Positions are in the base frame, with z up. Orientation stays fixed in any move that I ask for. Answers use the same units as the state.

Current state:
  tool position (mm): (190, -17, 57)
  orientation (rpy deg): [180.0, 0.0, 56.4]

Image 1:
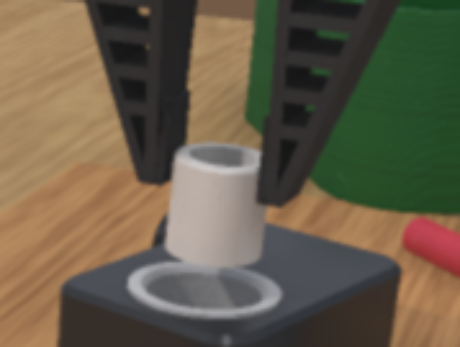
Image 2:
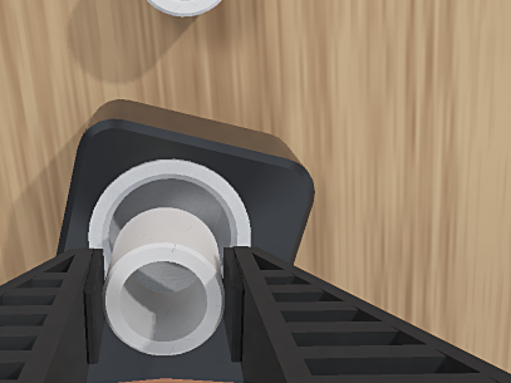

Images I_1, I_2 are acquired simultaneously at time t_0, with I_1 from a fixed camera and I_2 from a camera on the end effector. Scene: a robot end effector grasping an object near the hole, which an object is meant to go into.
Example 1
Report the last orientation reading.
[180.0, 0.0, 56.4]
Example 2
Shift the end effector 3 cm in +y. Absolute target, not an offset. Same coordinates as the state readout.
(190, 13, 57)
